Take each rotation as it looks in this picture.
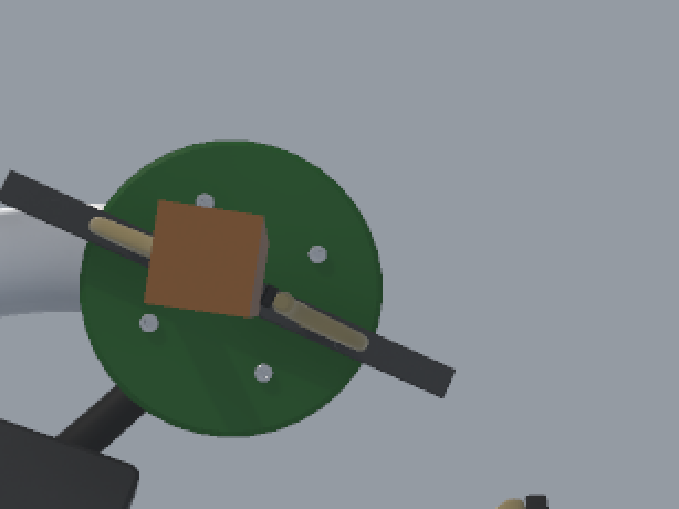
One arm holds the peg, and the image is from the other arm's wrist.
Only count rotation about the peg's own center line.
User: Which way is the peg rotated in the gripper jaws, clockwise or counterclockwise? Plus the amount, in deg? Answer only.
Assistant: 16° counterclockwise
